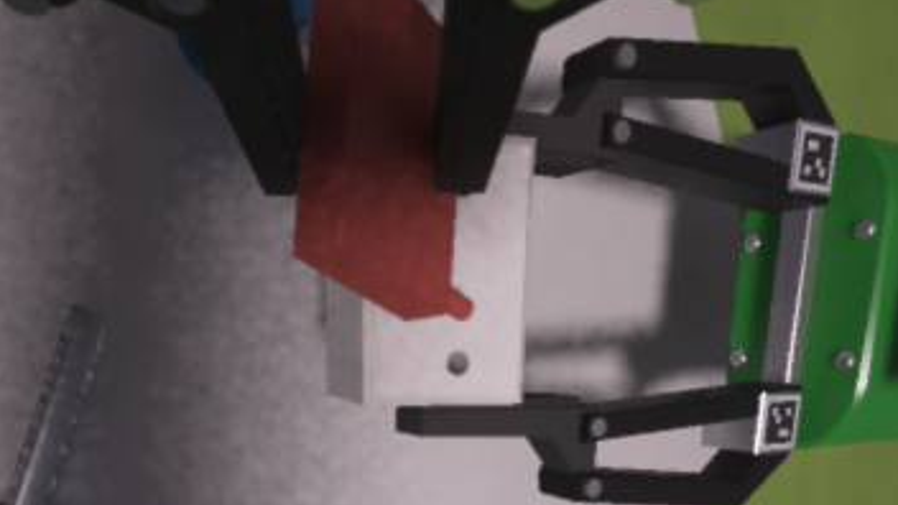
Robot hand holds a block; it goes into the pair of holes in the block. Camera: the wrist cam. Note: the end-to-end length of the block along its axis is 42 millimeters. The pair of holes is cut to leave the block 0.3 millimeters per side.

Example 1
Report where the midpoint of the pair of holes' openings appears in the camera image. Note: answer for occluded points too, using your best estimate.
[460, 275]
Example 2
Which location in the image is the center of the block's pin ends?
[471, 222]
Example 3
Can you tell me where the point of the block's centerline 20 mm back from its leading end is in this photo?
[411, 169]
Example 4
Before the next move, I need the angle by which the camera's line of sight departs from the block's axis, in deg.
39 degrees
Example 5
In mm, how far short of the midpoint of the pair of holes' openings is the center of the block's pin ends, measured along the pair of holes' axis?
6.0 mm
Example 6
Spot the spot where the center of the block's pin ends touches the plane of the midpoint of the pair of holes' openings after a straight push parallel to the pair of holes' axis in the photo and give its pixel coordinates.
[458, 226]
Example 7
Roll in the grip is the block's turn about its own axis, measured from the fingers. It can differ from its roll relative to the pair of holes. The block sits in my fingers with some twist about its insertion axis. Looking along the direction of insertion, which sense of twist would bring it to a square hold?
Counterclockwise
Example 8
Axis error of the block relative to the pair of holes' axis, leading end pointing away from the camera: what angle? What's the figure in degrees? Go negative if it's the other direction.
49
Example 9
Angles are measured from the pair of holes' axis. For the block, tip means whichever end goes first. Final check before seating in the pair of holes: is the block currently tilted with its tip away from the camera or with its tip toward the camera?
It is tilted with its tip 49° away from the camera.
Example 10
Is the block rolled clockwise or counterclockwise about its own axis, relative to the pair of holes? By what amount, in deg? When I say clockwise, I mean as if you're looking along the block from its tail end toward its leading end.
Clockwise, 1 degree
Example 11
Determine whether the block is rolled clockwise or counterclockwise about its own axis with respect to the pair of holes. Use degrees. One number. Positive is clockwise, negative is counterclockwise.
1
